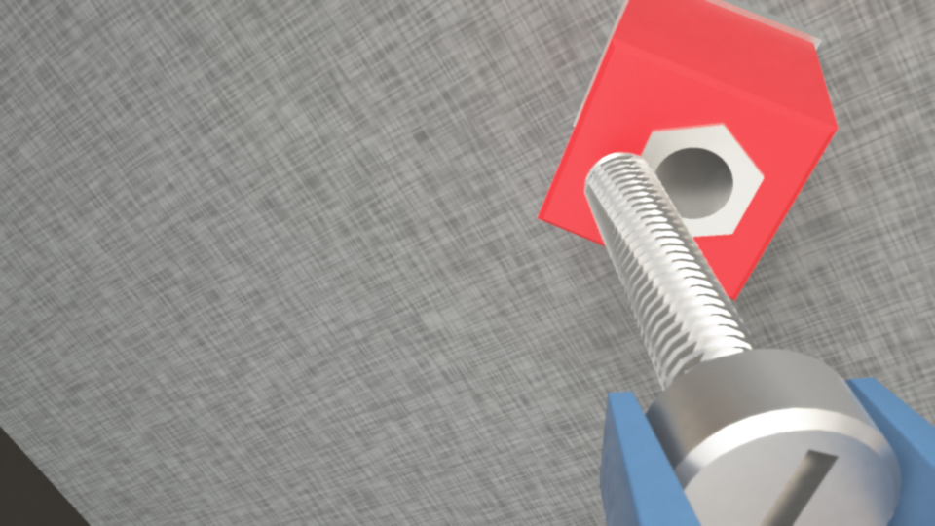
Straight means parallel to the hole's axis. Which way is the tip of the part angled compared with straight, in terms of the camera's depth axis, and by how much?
Away from the camera, 2°
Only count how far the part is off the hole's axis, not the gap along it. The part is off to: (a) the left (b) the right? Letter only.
a
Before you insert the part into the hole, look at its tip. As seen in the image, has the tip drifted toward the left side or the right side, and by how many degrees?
The left side, 17 degrees
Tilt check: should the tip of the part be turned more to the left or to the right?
right
